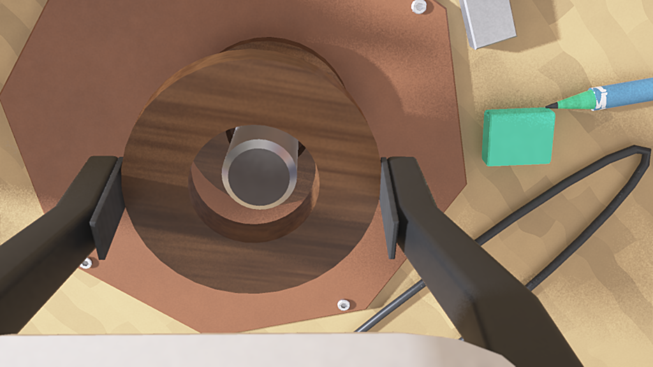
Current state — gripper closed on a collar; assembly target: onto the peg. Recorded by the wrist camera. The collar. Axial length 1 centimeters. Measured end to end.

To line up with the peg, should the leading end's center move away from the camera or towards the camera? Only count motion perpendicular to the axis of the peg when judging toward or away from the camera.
away

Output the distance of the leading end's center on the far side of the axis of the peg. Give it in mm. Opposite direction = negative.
-9.6

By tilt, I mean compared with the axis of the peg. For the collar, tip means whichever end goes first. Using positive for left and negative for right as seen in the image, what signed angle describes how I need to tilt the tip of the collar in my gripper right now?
-5.2°

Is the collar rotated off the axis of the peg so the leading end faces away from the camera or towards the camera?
towards

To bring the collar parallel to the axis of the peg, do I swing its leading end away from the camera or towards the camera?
away
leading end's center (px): (254, 169)
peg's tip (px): (258, 177)
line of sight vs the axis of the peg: 21.3°
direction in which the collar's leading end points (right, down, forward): [-0.11, -0.42, 0.90]
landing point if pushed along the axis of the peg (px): (259, 145)
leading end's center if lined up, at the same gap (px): (253, 205)
